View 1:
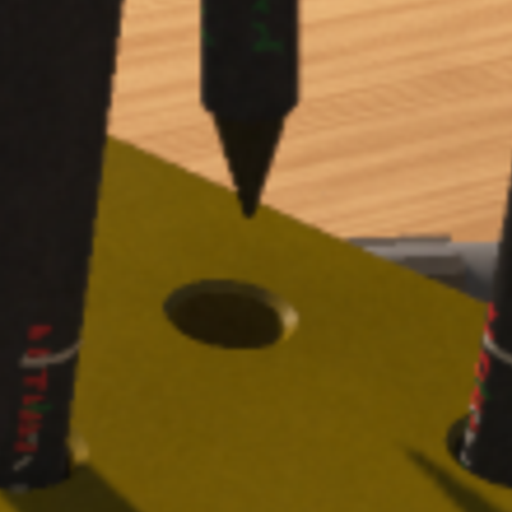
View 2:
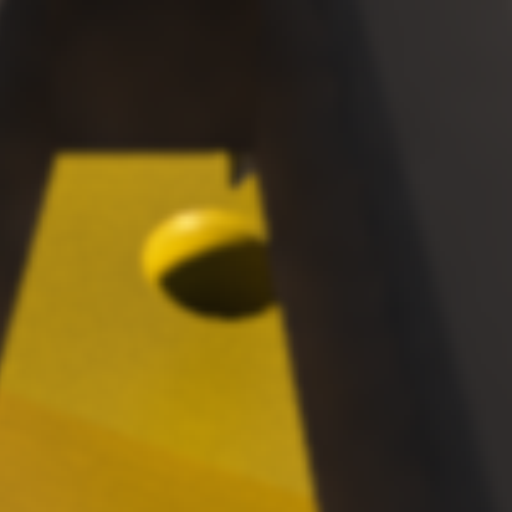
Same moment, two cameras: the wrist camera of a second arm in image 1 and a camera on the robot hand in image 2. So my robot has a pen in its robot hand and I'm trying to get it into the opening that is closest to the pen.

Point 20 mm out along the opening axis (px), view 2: (256, 81)
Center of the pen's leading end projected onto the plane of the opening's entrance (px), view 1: (235, 311)
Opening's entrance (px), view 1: (230, 313)
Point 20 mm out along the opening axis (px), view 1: (258, 116)
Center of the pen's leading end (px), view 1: (249, 217)
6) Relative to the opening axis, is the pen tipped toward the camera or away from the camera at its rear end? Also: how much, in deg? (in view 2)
Away, 2 degrees
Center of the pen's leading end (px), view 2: (233, 185)
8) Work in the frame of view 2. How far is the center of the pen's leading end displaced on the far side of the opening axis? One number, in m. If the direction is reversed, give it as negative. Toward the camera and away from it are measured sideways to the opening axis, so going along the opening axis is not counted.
-0.0006
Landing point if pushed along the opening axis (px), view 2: (217, 269)
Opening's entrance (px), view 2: (221, 264)
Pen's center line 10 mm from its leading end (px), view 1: (249, 115)
